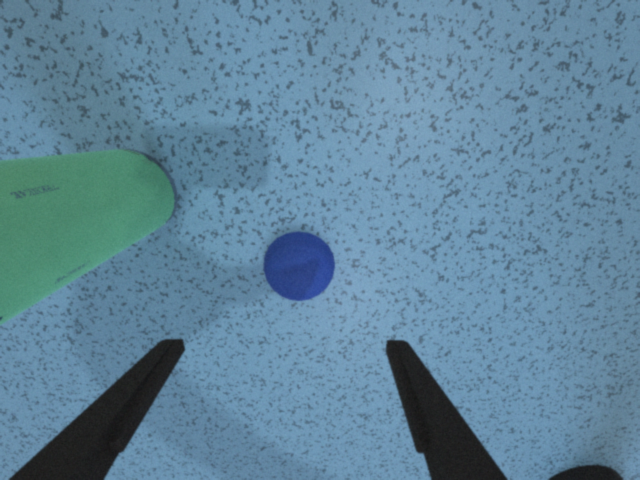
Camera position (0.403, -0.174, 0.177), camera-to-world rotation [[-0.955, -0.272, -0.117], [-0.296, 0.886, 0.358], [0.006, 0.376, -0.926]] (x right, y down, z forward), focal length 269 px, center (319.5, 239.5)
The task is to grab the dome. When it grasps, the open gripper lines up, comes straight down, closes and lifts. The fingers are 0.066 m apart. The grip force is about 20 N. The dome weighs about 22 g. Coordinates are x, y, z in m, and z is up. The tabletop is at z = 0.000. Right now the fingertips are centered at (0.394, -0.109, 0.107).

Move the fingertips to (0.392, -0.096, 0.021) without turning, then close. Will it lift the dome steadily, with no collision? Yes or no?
No
